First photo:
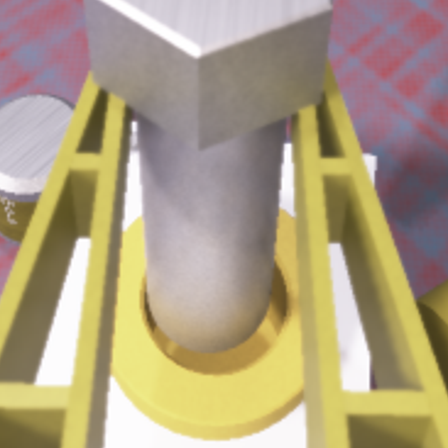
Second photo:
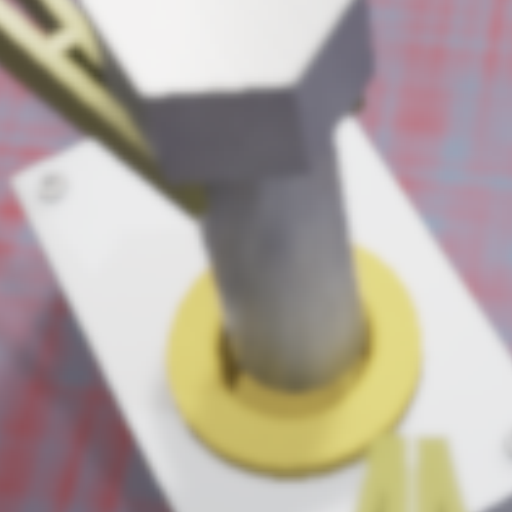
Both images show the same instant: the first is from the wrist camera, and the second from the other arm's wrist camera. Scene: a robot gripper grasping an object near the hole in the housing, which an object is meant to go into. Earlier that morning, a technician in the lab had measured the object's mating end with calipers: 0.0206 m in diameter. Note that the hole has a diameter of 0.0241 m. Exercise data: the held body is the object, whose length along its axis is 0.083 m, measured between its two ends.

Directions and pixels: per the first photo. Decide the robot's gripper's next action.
It's lined up and straight, so push it straight in.
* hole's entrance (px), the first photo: (216, 294)
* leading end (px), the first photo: (209, 287)
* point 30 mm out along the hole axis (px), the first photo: (218, 193)
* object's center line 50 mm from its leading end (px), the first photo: (211, 109)
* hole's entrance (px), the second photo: (293, 342)
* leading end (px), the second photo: (298, 331)
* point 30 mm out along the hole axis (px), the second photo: (273, 246)
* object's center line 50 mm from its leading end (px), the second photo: (257, 149)
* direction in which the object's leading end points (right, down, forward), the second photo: [0.04, 0.59, 0.81]
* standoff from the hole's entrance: 2 mm
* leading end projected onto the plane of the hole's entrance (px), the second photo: (299, 337)
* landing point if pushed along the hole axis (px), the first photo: (209, 294)
